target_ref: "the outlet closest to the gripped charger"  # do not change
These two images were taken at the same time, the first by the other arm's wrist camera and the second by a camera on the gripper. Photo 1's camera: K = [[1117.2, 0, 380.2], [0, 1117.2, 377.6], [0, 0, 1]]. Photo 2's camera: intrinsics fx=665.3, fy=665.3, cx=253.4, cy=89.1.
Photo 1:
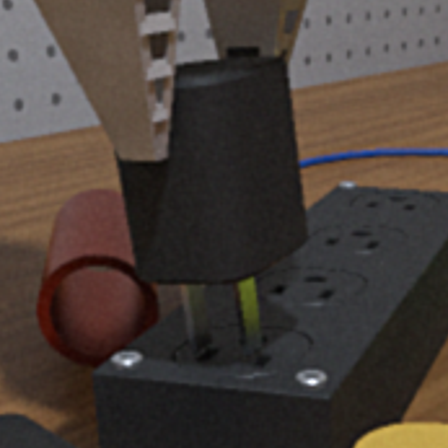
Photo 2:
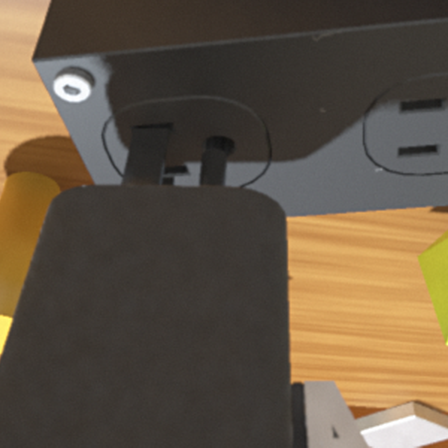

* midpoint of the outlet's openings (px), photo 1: [243, 349]
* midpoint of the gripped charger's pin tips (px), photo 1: [238, 341]
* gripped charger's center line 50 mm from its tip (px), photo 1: [204, 111]
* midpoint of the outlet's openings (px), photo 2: [188, 149]
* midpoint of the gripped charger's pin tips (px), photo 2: [182, 155]
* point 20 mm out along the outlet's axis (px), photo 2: [180, 243]
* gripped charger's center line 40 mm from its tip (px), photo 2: [154, 362]
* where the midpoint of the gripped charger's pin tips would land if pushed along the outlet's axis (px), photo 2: [183, 147]
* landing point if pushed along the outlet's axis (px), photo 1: [239, 349]
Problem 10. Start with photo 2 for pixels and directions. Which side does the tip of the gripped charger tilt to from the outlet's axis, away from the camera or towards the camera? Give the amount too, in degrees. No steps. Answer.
away, 5.6°
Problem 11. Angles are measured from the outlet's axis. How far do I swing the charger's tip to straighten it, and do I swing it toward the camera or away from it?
5.6°, toward the camera
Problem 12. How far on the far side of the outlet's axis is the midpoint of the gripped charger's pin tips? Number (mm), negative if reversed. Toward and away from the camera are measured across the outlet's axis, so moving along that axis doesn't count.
-0.6
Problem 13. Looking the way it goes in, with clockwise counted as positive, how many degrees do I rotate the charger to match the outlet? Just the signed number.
-7.4
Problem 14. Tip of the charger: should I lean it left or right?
Left.
